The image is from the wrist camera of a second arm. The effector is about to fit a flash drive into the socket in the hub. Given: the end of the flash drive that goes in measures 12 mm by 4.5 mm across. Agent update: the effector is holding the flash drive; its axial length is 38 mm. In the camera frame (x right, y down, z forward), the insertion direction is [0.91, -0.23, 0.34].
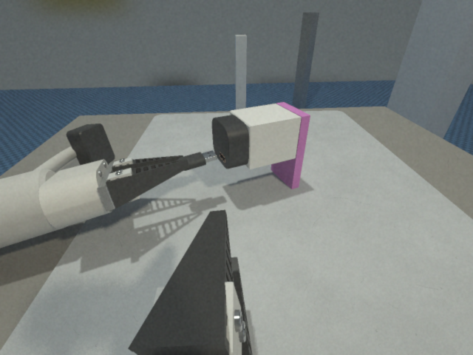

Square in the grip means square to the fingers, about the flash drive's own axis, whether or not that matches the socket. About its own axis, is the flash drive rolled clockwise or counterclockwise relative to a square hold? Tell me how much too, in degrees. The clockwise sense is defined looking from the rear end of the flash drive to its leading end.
Unclear from this view: somewhere between 32° clockwise and 6° counterclockwise. I'd look again from closer, or from another side.

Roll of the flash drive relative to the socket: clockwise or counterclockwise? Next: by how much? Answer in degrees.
Hard to tell from this view: somewhere between 28° clockwise and 9° counterclockwise. I'd look again from closer, or from another side.

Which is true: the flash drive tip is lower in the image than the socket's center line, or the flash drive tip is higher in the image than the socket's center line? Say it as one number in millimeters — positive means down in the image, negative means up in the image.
-3.8

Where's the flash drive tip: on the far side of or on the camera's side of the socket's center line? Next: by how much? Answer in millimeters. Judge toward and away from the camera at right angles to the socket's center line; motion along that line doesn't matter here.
Hard to tell from this view: probably between 3.0 mm to the camera's side and 11.0 mm to the far side. A closer look or another angle would help.

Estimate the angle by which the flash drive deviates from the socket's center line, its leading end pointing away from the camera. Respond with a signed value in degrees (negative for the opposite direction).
-2

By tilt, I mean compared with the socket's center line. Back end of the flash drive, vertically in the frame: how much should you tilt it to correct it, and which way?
4°, up

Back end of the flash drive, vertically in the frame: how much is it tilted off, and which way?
4°, down

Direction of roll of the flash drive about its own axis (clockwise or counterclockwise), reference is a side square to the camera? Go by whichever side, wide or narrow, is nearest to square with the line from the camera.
clockwise

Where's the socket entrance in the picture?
(222, 157)

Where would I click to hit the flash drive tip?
(214, 154)

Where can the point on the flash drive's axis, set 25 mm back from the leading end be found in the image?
(190, 161)

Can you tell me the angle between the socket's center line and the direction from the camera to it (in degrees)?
72°

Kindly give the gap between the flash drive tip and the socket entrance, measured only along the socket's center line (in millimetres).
5.9 mm

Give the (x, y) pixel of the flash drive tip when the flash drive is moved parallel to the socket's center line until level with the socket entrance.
(220, 153)
